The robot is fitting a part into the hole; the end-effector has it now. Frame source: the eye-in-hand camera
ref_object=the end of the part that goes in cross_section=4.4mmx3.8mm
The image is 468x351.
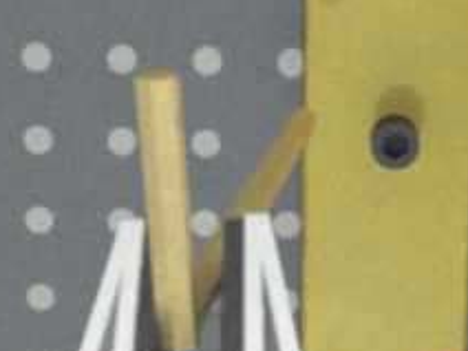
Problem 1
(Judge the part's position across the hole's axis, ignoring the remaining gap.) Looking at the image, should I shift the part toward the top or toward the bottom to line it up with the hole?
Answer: Shift it toward the bottom of the image.
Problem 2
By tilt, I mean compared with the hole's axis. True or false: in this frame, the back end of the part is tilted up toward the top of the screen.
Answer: False
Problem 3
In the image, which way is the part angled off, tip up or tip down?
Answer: Tip up
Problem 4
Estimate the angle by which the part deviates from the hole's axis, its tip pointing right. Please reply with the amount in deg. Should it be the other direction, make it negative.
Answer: 7
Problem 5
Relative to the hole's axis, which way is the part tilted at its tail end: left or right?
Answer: left
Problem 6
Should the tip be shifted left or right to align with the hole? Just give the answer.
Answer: right
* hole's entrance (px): [395, 146]
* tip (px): [304, 119]
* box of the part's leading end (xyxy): [292, 106, 316, 131]
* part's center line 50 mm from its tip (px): [234, 234]
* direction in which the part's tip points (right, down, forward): [0.20, -0.29, 0.93]
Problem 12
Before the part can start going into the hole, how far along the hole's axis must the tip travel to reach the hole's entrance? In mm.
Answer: Hard to tell when looking along the axis: about 0 to 17 mm. A side view would help.
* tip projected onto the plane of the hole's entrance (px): [308, 100]
